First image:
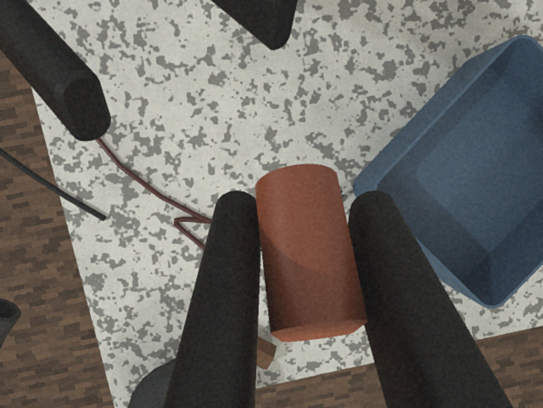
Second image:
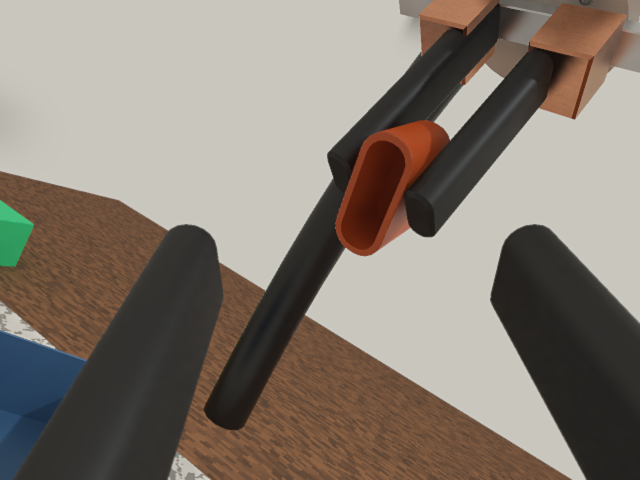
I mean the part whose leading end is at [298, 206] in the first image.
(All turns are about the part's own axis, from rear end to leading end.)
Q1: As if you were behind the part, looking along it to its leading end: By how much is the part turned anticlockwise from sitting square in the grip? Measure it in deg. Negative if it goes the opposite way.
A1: +6

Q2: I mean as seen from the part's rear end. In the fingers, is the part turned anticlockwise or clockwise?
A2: Anticlockwise
